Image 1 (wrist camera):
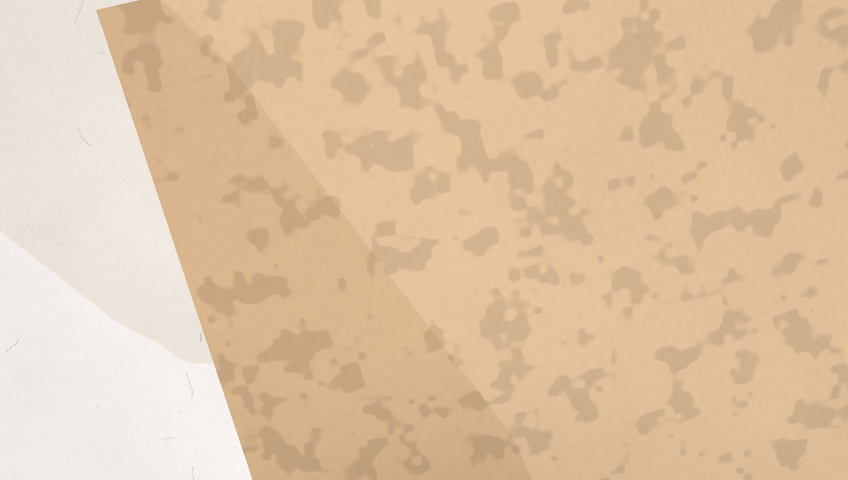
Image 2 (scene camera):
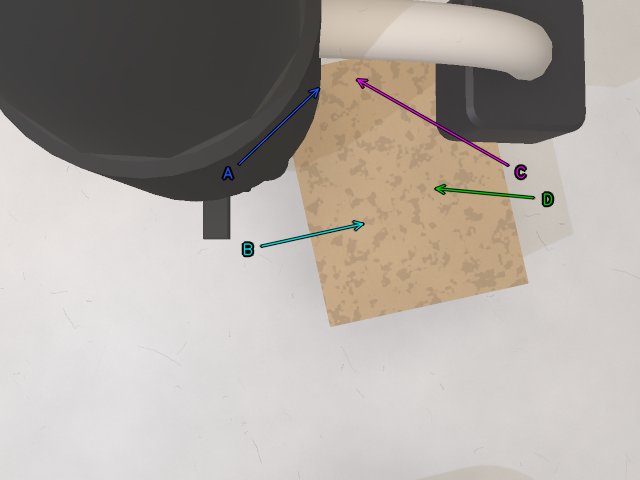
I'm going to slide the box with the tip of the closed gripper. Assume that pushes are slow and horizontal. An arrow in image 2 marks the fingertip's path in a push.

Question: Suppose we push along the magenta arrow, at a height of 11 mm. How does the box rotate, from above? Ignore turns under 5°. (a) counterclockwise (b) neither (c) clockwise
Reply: a

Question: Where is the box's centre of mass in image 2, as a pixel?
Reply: (391, 188)
